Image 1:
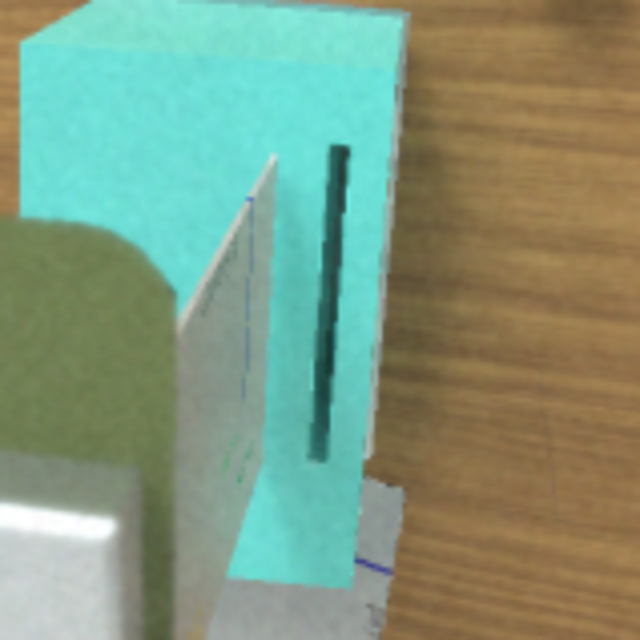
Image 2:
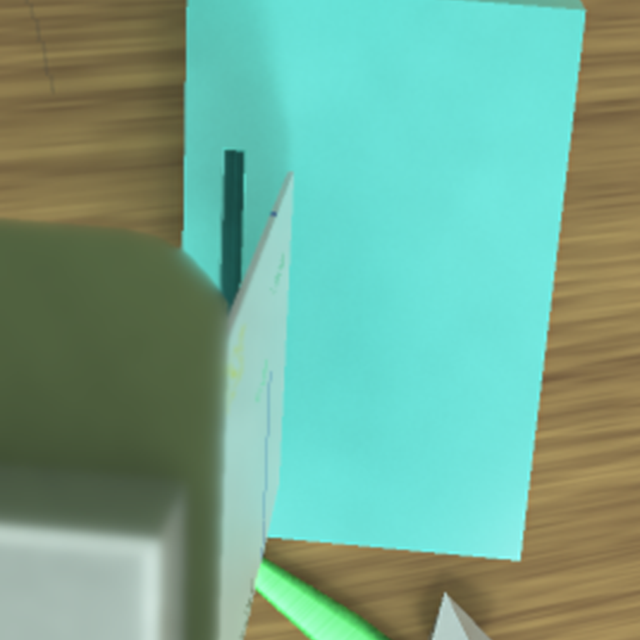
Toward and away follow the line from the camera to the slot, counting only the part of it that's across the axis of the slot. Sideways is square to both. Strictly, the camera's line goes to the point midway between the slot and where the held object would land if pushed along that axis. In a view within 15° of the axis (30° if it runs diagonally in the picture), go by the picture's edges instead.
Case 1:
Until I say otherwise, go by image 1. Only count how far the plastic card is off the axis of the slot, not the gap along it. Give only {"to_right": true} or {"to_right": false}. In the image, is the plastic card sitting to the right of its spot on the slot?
{"to_right": false}

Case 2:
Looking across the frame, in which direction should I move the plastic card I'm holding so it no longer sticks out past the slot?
To the right.

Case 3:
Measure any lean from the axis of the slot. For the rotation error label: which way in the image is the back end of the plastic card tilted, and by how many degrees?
Left, 2°
